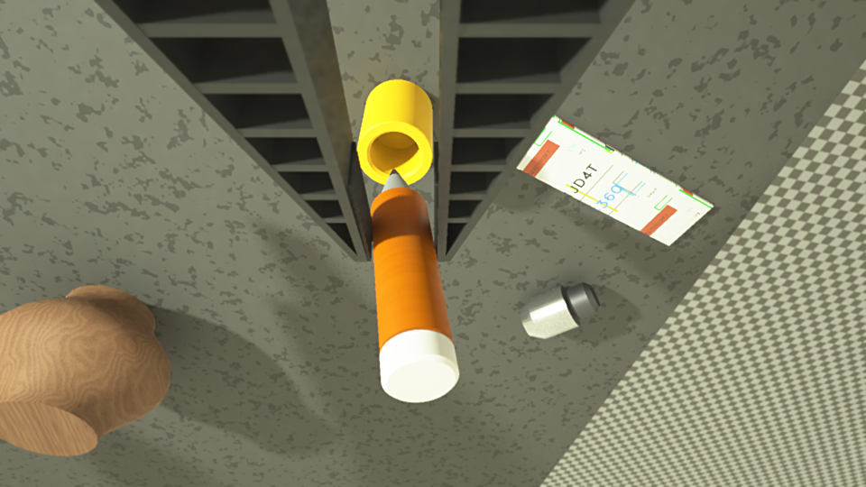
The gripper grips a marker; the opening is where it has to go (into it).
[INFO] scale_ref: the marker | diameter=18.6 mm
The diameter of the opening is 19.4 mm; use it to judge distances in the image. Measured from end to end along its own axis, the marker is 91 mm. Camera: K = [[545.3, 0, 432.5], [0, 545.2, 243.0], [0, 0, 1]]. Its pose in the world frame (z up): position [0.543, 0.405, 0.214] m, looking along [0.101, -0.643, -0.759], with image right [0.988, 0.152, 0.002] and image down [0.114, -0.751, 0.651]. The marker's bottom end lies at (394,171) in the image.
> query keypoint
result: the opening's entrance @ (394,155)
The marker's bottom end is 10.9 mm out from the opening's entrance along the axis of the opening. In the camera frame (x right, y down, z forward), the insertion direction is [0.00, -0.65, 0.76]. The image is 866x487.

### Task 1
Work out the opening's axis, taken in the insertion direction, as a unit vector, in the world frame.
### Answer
[0.00, 0.00, -1.00]
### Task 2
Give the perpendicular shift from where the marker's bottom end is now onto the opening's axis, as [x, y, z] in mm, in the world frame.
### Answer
[-0.2, -0.2, 0.0]
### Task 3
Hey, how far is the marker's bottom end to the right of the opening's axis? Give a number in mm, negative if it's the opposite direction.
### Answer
0
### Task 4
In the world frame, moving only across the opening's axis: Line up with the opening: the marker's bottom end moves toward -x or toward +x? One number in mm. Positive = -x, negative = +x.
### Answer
0
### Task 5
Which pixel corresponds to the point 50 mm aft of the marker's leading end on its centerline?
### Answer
(406,264)
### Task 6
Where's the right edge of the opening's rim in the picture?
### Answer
(420,158)
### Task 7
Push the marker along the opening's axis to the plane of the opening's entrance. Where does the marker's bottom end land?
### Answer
(395,155)
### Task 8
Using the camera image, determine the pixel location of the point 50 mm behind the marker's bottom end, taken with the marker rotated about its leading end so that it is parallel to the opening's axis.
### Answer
(385,264)
